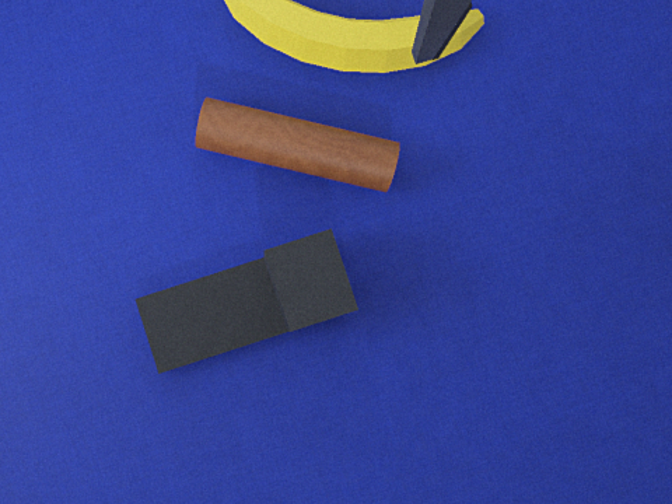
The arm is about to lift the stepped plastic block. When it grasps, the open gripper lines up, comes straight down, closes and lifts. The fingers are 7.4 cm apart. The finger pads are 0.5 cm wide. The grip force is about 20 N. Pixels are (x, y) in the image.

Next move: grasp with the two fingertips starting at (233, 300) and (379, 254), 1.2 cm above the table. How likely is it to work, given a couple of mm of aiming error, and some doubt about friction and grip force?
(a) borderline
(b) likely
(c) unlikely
b
